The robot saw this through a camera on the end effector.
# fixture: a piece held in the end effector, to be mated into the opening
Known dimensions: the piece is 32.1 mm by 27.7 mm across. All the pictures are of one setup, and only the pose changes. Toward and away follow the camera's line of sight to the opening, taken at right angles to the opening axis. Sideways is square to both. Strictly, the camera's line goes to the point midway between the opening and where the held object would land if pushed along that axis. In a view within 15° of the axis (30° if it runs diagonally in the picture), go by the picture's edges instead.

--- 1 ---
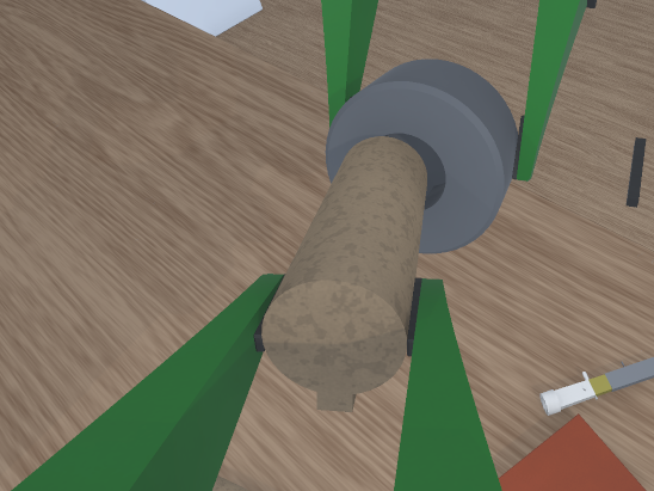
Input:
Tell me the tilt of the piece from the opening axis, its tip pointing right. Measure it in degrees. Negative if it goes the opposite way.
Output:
-10
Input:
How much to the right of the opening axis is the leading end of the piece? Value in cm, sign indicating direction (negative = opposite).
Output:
-0.41
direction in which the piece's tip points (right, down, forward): [0.01, -0.44, 0.90]

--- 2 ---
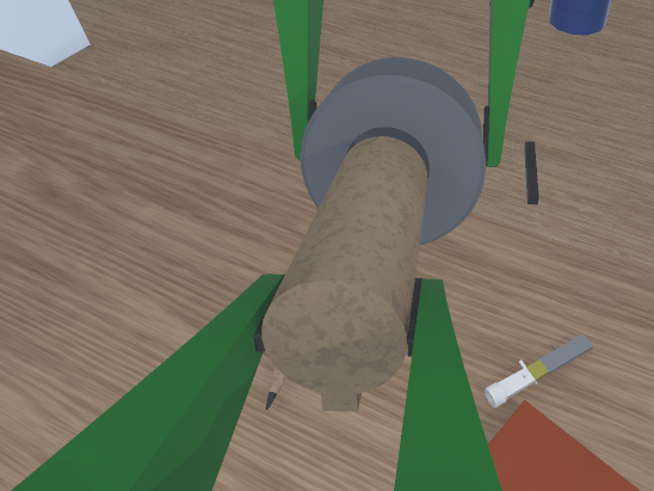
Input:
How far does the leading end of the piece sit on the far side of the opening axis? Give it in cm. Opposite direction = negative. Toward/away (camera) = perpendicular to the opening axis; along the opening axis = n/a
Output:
0.00
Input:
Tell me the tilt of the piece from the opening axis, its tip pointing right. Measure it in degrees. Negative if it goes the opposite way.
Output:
0
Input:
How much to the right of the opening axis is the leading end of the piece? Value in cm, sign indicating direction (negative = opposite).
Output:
0.00
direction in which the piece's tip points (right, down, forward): [0.01, -0.44, 0.90]

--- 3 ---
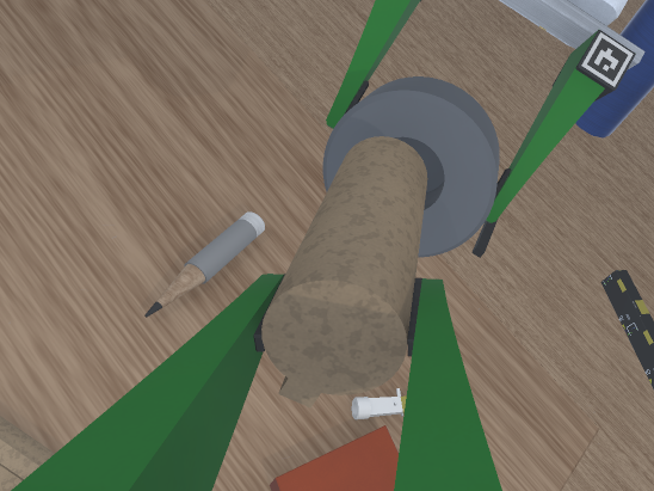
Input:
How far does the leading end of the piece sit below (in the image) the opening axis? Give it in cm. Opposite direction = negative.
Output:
-0.50
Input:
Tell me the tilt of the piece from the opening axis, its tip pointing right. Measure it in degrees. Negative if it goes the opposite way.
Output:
-6
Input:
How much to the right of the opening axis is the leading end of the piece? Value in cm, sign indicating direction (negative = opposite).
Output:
-0.32
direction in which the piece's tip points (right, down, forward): [0.01, -0.44, 0.90]

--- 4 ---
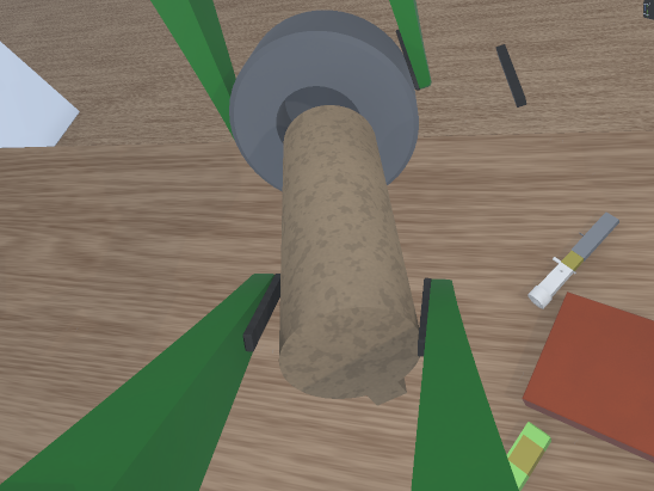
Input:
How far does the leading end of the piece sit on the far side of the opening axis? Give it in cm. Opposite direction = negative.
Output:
-0.28
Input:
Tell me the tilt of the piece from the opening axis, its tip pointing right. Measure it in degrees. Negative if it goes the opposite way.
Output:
-8
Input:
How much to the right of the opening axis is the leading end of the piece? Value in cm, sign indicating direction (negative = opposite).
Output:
0.44
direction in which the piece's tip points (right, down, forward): [-0.22, -0.61, 0.76]

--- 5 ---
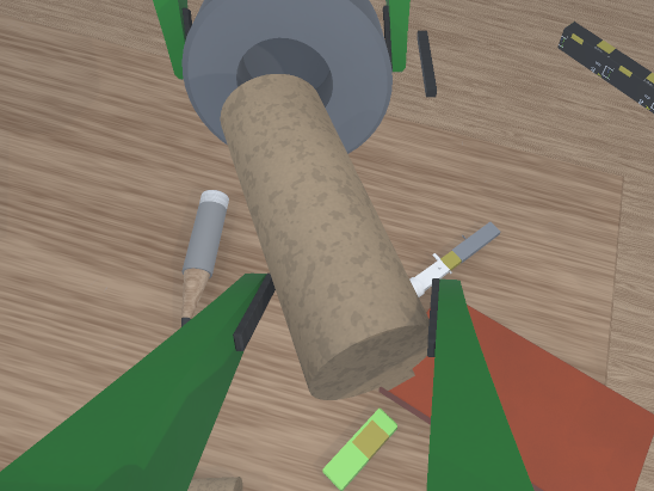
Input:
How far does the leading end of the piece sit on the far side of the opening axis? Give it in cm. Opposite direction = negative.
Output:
0.14
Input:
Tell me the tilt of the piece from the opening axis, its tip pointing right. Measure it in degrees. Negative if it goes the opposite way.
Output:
-18
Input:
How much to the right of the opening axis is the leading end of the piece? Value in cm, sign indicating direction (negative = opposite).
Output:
-0.27
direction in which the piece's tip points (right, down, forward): [-0.44, -0.73, 0.52]

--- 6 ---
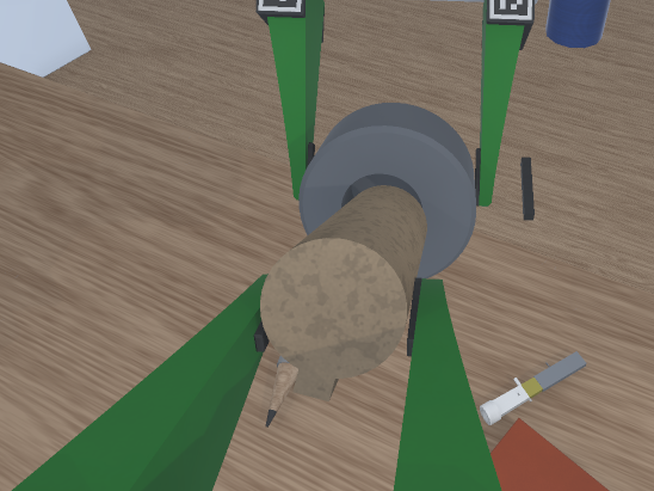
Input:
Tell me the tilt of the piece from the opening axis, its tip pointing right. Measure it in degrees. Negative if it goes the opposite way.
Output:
4
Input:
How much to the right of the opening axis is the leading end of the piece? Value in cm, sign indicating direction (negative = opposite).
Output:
0.23
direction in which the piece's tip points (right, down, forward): [0.00, -0.16, 0.99]

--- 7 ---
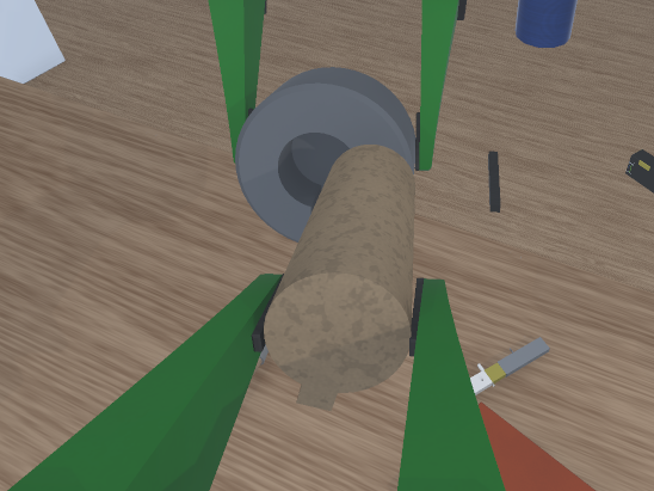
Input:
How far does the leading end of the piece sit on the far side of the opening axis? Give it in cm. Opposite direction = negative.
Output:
-1.00
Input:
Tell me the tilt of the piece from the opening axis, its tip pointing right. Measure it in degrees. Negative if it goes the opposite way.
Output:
-1
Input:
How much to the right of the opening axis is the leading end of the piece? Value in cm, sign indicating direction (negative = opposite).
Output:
1.78
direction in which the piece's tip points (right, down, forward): [-0.05, -0.40, 0.92]

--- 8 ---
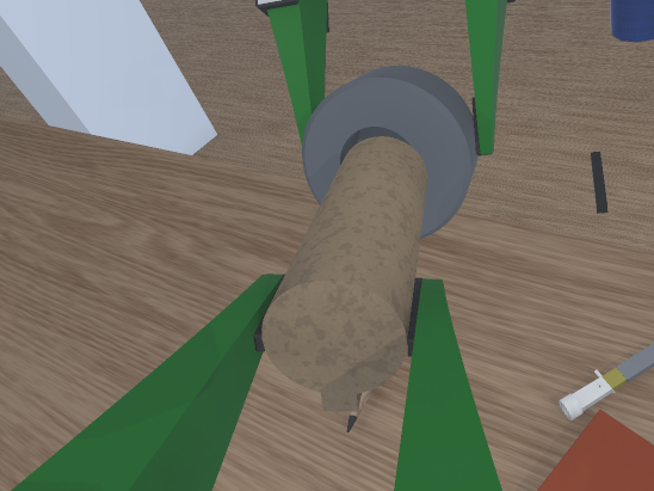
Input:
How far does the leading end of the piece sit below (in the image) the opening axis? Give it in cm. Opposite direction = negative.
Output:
-0.28
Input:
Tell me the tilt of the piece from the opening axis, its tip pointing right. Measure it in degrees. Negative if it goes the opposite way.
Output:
-8
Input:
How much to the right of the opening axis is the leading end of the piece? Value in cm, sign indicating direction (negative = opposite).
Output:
0.76
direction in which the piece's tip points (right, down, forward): [0.01, -0.44, 0.90]
